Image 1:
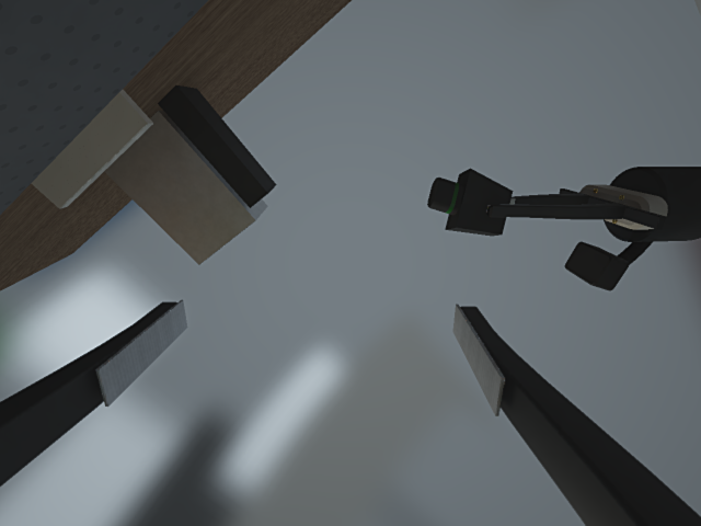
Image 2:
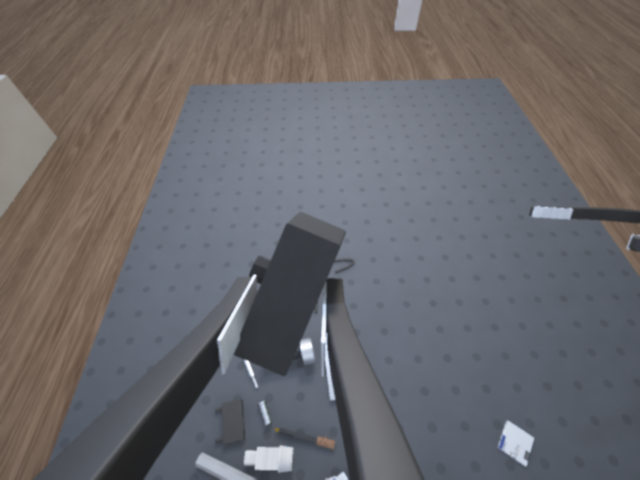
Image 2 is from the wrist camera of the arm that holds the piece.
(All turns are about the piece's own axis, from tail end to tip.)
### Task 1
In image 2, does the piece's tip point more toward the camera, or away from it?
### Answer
Away

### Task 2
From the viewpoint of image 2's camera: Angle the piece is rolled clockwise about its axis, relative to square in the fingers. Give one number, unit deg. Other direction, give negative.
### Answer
22

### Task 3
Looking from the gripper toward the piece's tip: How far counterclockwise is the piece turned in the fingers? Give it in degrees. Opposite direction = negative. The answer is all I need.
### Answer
-22
